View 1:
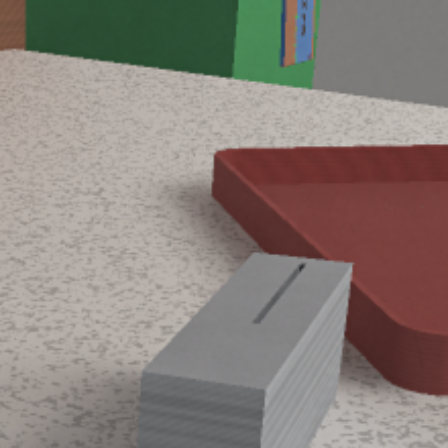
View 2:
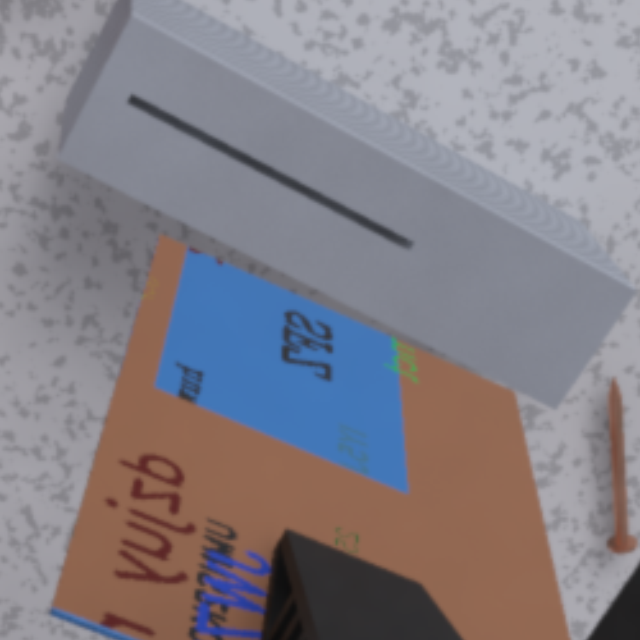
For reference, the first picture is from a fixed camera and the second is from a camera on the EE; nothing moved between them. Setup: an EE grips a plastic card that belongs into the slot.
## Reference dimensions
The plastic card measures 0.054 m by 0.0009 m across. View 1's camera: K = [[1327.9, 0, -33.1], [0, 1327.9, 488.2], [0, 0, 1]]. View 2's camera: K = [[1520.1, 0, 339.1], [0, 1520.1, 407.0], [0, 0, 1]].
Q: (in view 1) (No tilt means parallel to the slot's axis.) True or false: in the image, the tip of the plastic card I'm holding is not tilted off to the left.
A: True
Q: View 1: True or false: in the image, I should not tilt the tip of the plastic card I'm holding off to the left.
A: False
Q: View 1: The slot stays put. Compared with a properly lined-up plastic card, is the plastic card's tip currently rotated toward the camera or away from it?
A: The tip is rotated 6.2° toward the camera.
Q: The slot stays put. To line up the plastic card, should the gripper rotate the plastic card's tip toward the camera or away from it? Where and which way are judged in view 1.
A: Rotate the tip 6.2° away from the camera.
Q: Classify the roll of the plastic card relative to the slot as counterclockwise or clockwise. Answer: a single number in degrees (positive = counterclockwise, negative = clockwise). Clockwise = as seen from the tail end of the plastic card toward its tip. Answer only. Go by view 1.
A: 4.6
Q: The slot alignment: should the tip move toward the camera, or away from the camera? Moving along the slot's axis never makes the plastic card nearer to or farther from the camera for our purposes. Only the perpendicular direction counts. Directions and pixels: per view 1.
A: Away
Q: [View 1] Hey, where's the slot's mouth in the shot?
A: [280, 291]
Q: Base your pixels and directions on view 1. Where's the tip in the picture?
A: [297, 63]
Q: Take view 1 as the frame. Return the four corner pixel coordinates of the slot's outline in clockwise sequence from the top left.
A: [299, 263], [306, 264], [259, 323], [251, 322]
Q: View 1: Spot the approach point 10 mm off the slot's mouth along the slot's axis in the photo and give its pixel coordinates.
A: [284, 252]
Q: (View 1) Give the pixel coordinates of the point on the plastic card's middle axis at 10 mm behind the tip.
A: [299, 17]
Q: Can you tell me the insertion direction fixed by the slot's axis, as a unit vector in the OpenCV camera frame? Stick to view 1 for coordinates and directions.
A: [0.01, 0.90, 0.43]
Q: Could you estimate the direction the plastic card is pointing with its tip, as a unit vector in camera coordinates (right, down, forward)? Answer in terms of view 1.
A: [0.05, 0.95, 0.32]
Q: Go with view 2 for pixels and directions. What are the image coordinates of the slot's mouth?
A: [275, 175]
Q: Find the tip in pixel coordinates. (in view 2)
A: [340, 316]
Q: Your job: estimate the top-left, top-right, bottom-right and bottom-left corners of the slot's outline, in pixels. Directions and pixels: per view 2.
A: [134, 95], [411, 241], [406, 249], [130, 104]
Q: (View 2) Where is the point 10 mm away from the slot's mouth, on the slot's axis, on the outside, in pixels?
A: [280, 193]
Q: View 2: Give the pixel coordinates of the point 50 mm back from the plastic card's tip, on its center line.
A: [341, 507]
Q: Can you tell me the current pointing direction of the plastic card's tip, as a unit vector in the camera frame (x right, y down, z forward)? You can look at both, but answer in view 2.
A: [0.00, -0.46, 0.89]
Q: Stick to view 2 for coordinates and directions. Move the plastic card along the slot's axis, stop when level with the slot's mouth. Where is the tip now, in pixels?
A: [299, 190]
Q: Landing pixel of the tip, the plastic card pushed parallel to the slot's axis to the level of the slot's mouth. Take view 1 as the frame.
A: [274, 296]
